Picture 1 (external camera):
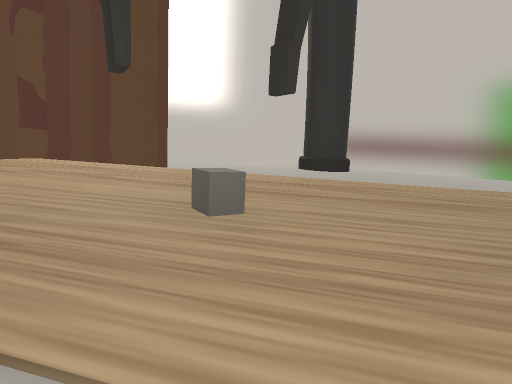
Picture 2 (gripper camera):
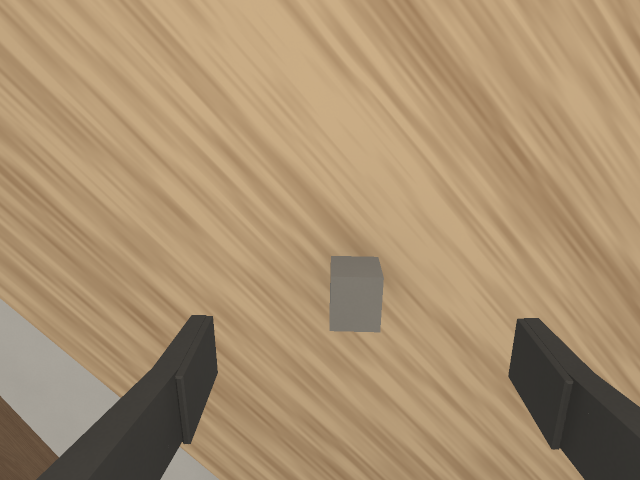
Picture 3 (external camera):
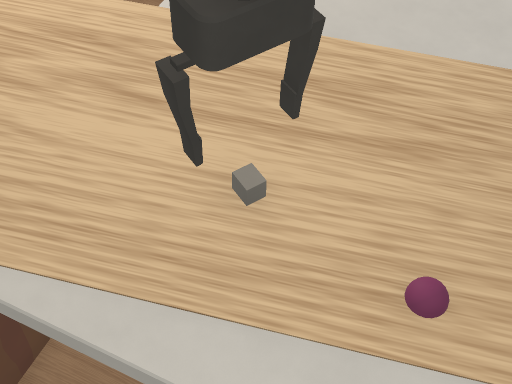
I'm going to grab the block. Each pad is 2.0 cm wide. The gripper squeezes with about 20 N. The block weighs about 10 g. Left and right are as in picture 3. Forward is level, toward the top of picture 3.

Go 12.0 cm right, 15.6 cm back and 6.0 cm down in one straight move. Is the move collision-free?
No.
